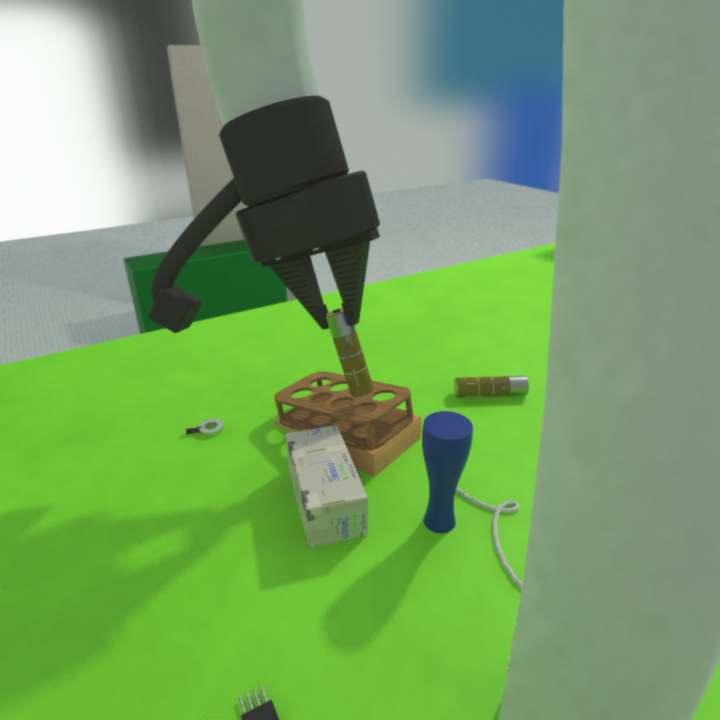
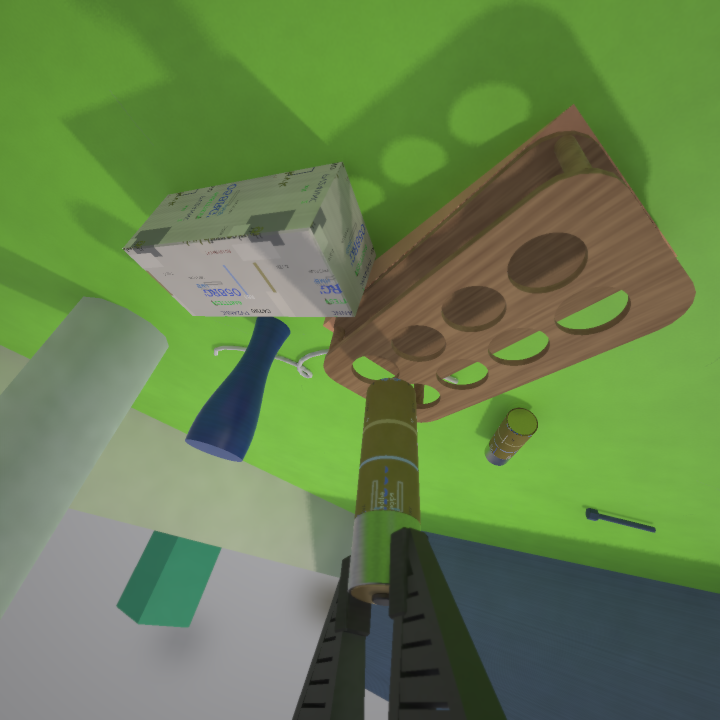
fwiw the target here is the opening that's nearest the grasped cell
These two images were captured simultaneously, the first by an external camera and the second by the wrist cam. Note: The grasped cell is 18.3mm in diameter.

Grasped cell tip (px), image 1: (362, 392)
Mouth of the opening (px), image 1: (364, 408)
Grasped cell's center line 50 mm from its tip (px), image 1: (343, 330)
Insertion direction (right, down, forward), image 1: [0.15, 0.92, 0.36]
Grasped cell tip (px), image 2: (391, 394)
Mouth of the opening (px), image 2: (375, 371)
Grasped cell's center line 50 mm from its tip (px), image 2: (386, 532)
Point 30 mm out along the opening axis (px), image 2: (364, 440)
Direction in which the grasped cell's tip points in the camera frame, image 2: [0.09, -0.68, 0.73]
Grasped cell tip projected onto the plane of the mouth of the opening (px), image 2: (393, 372)
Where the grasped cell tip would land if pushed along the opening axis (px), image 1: (364, 403)
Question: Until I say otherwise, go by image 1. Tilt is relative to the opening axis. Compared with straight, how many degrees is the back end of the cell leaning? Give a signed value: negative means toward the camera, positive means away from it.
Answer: +4.2°
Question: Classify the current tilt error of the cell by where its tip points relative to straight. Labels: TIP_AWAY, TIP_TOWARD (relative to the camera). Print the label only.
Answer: TIP_TOWARD
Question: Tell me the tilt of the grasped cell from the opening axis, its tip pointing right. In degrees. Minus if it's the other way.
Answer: 7.6
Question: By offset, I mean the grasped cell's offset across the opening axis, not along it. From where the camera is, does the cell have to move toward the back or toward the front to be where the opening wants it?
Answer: front
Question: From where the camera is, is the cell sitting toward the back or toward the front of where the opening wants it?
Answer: back
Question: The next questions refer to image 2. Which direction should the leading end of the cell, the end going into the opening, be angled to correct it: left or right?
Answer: right
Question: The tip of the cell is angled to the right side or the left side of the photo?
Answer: It is angled to the left side.
